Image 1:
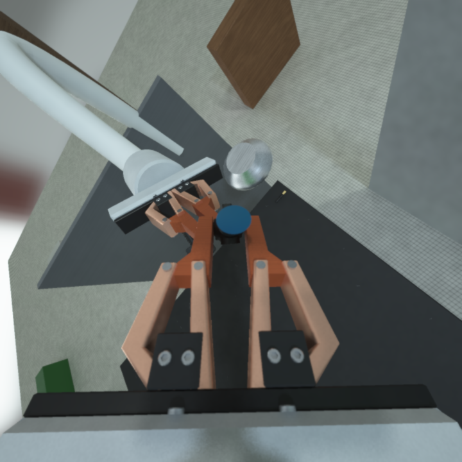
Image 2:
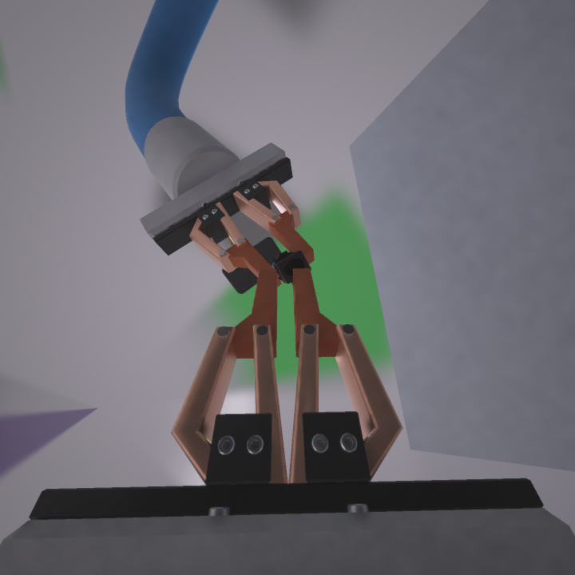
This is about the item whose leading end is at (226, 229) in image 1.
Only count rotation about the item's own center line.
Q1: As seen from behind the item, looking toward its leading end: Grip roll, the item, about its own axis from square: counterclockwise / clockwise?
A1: Counterclockwise
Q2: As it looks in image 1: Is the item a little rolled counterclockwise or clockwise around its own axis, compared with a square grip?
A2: Counterclockwise
